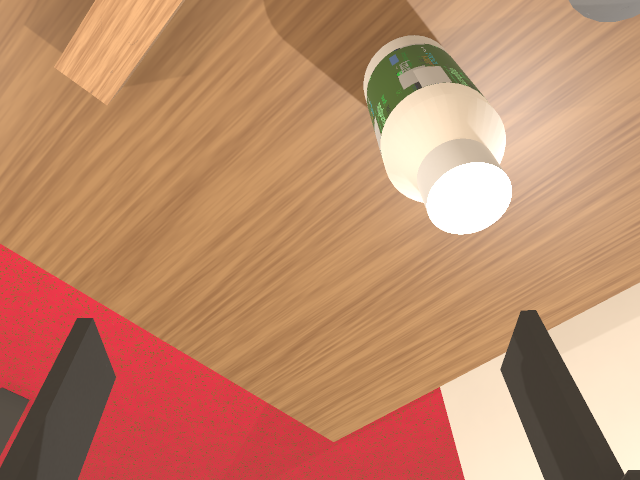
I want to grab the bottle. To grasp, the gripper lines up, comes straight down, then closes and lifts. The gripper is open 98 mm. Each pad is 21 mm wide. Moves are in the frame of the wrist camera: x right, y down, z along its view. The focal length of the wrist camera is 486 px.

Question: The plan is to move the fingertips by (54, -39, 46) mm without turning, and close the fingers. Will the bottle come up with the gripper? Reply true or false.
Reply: true

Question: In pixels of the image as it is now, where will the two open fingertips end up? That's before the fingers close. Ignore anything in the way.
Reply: (328, 201) and (615, 197)

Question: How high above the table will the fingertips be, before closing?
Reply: 112 mm

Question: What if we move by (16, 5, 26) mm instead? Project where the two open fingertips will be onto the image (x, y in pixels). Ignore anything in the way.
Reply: (197, 345) and (528, 339)

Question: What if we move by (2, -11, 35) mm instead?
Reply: (160, 289) and (471, 284)

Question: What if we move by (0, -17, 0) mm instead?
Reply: (105, 277) and (509, 271)
